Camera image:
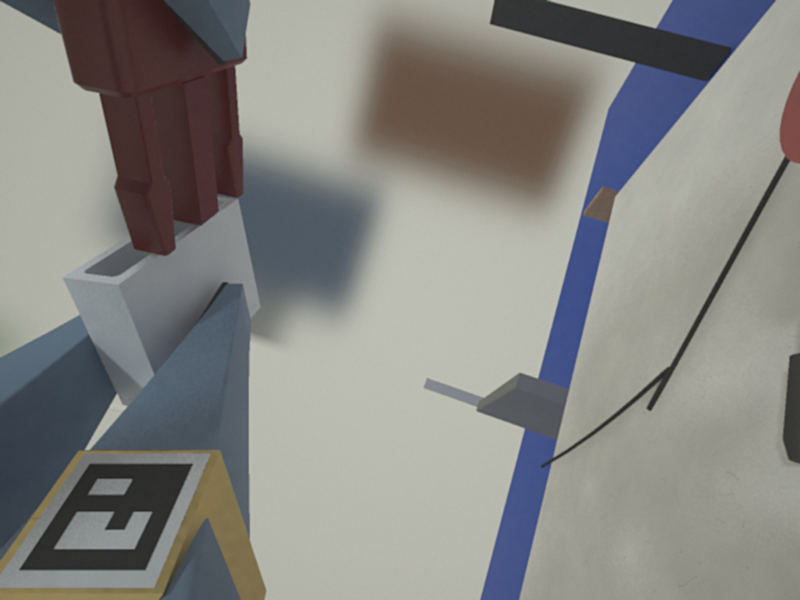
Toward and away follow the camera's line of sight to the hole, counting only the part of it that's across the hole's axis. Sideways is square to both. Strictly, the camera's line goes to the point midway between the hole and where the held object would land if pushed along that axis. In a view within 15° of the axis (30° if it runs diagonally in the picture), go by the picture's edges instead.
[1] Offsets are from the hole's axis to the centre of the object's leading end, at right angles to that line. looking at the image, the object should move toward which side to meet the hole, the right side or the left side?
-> the left side
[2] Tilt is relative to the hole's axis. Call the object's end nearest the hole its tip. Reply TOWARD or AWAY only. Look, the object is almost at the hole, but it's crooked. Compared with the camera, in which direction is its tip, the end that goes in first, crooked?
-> AWAY
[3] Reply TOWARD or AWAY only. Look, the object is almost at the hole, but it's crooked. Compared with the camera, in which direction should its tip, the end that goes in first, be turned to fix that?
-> TOWARD
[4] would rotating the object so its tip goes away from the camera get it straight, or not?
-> no
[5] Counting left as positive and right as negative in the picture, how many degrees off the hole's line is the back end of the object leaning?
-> -6.2°
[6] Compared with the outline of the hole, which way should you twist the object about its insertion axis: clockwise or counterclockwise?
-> Twist it clockwise.
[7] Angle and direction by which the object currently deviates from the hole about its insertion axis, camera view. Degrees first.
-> 2.9° counterclockwise
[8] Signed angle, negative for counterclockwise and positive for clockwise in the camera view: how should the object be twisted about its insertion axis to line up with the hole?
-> 2.9°
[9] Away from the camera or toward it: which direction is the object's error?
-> Away from the camera.
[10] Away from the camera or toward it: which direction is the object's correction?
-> Toward the camera.
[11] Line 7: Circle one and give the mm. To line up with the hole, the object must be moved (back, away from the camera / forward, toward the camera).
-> Forward, toward the camera, 1 mm
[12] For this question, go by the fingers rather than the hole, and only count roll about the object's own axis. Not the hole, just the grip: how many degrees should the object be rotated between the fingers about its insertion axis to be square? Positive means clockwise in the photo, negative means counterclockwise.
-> 2.8°
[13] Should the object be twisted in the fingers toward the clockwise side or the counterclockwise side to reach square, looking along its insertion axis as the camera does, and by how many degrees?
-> the clockwise side, 2.8 degrees
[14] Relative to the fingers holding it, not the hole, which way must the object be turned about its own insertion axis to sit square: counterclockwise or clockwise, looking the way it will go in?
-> Clockwise
